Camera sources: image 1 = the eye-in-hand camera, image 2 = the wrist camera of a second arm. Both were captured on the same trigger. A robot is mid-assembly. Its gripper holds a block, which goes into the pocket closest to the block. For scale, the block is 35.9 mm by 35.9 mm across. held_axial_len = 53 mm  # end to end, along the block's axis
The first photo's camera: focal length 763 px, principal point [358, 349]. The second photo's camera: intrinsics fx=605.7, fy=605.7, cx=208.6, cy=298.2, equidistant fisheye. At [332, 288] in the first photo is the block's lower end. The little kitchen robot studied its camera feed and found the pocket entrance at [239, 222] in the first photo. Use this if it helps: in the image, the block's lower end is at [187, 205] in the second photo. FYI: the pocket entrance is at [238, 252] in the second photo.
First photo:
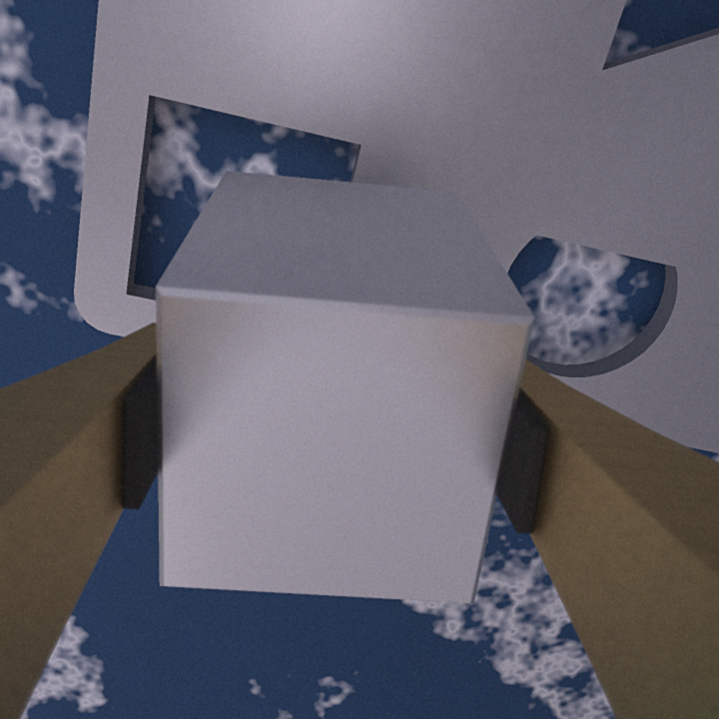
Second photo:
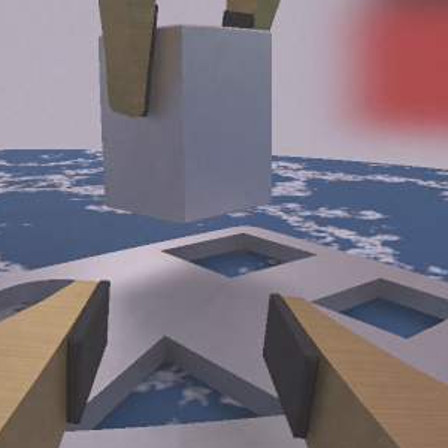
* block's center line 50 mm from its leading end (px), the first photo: [332, 451]
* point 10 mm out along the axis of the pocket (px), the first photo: [232, 238]
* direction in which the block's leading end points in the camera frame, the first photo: [-0.03, -0.42, 0.91]
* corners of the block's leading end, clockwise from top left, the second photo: [108, 207], [189, 191], [268, 204], [185, 224]
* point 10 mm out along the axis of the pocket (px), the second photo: [238, 222]
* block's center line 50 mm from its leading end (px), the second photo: [184, 39]
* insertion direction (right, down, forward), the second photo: [0.01, 0.94, 0.35]
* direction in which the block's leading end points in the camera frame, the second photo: [0.01, 0.94, 0.35]
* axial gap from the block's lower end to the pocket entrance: 17.8 mm
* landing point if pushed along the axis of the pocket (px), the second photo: [189, 261]
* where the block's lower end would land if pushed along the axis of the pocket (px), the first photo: [333, 255]

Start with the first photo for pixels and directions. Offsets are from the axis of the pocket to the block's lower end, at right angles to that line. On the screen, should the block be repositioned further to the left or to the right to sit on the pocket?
It should be repositioned further to the left.

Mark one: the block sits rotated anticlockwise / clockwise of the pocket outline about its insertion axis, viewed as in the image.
anticlockwise

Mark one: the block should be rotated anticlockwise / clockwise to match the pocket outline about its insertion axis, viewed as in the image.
clockwise

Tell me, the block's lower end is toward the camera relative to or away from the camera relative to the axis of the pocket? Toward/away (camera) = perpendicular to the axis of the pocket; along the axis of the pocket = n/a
away

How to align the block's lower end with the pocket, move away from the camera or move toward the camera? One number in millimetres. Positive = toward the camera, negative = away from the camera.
2.5
